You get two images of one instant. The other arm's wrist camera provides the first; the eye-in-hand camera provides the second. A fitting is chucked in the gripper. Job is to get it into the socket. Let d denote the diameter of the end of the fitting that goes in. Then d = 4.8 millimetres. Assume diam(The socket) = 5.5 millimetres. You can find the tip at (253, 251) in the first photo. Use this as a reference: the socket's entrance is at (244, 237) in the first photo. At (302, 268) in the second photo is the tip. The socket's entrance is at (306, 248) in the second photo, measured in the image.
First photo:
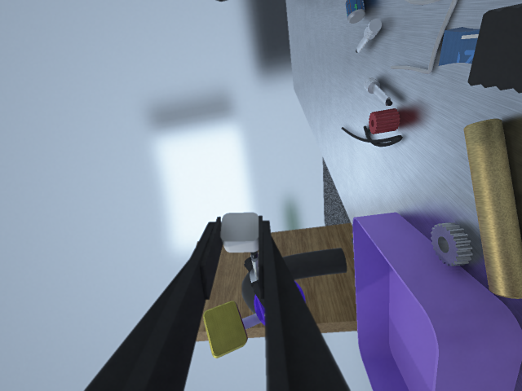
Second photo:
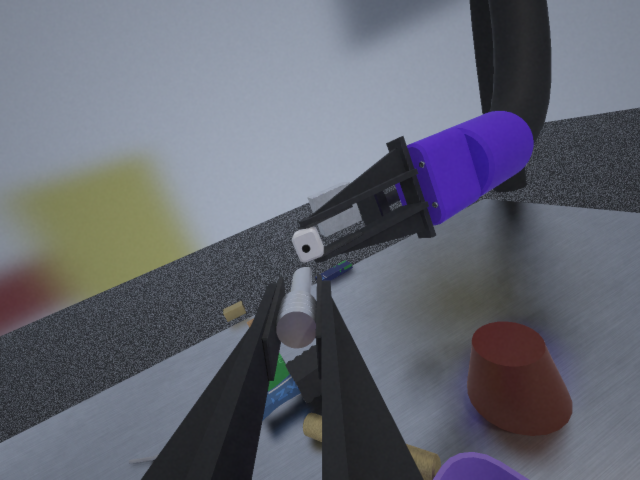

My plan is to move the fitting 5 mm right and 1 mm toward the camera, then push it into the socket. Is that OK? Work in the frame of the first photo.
No. That move goes the wrong way. Shift the fitting 5 mm left and 1 mm toward the camera. Then guide it straight in.
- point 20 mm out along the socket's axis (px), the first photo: (246, 250)
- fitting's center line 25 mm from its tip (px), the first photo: (256, 265)
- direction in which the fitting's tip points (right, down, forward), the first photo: [-0.06, -0.59, -0.81]
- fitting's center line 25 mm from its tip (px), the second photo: (301, 285)
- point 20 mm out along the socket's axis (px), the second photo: (304, 256)
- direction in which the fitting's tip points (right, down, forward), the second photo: [-0.01, -0.21, 0.98]
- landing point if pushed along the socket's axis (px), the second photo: (305, 256)
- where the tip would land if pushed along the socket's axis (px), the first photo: (251, 233)

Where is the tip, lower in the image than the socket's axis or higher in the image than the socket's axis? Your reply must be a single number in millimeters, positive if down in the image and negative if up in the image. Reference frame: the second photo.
5

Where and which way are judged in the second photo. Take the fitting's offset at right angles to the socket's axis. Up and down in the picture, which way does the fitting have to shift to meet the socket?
Up
